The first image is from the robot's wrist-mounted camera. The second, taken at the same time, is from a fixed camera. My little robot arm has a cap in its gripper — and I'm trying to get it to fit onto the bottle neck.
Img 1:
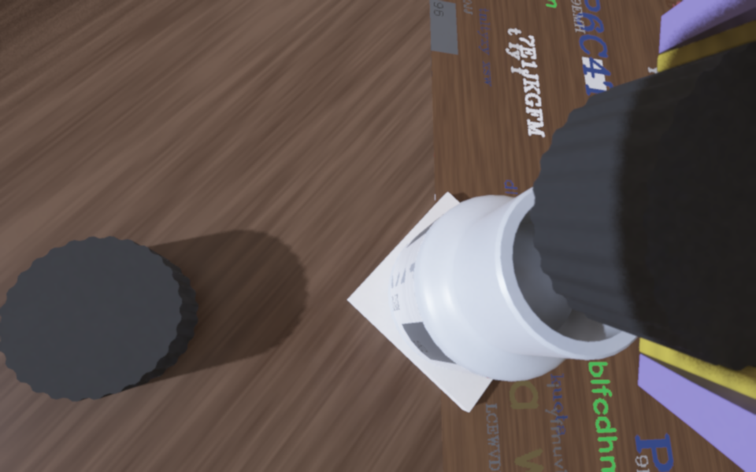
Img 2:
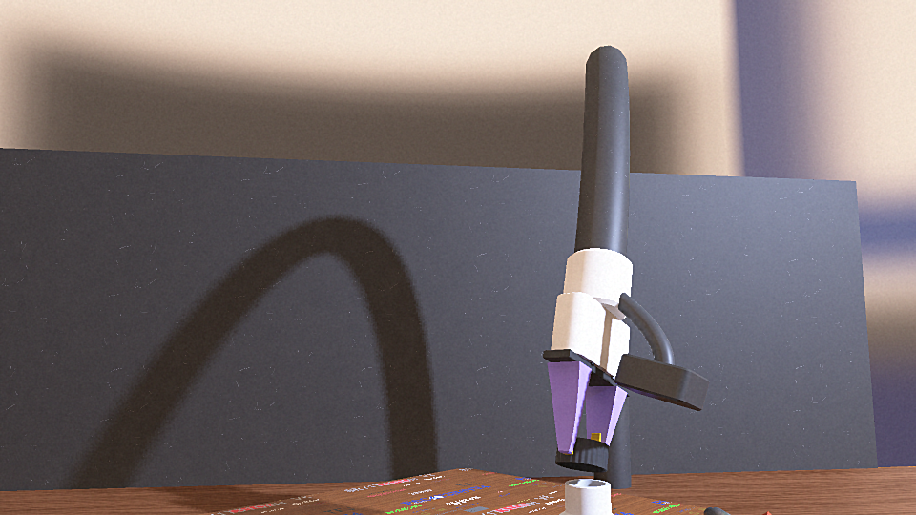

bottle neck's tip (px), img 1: (580, 264)
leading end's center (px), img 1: (632, 207)
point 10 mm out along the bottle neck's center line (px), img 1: (624, 253)
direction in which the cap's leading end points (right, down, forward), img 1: [-0.27, -0.09, 0.96]
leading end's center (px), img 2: (580, 467)
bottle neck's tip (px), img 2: (587, 483)
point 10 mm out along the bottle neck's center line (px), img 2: (587, 469)
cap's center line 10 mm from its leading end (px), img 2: (582, 453)
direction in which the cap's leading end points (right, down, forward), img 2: [-0.17, 0.90, -0.41]
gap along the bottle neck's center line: 12.2 mm
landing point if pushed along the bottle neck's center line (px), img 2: (581, 484)
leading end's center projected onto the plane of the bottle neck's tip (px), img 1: (578, 228)
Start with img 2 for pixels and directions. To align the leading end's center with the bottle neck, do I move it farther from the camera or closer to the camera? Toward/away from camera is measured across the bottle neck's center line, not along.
farther
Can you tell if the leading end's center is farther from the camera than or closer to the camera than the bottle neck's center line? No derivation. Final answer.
closer
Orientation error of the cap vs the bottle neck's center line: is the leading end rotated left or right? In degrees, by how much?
7 degrees left
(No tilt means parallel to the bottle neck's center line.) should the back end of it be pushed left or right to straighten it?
left
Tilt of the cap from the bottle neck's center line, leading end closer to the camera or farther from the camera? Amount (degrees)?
18 degrees closer
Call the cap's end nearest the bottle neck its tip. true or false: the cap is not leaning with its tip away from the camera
true
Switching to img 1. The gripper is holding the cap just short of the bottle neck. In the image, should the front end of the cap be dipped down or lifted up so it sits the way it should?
down
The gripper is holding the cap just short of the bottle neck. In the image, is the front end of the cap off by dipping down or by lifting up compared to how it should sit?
up
